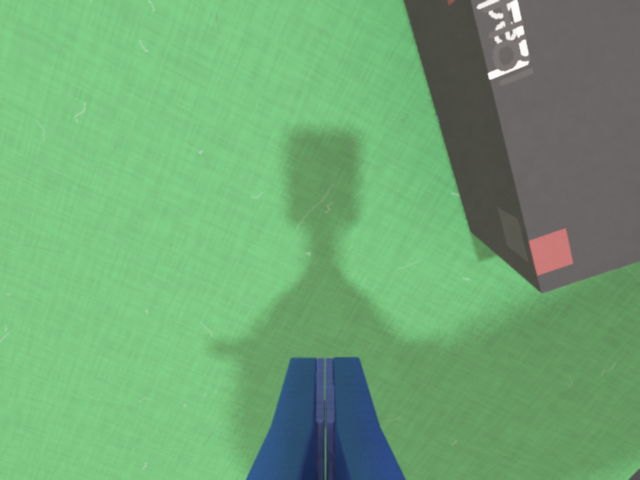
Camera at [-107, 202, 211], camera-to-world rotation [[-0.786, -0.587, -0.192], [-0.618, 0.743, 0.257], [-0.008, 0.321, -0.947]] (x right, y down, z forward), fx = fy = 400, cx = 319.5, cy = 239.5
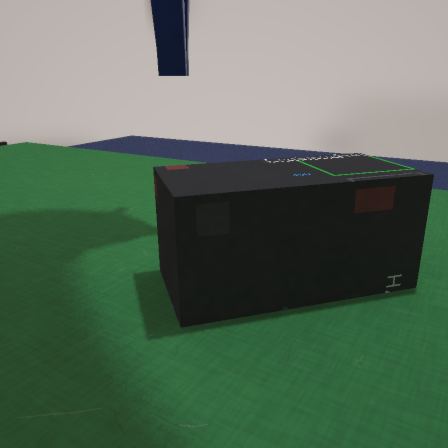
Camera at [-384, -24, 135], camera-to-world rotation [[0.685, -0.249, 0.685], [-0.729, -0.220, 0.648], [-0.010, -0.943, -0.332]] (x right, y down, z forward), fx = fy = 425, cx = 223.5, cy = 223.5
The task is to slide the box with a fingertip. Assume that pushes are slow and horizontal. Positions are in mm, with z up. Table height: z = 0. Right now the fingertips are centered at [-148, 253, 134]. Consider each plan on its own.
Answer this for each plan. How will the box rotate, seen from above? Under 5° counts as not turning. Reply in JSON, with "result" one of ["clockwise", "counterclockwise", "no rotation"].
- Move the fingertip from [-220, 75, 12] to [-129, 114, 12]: {"result": "counterclockwise"}
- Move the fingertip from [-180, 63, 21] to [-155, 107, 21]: {"result": "counterclockwise"}
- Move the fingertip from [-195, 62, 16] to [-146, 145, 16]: {"result": "counterclockwise"}
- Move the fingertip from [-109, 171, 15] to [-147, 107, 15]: {"result": "clockwise"}
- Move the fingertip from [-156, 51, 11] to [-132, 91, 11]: {"result": "counterclockwise"}
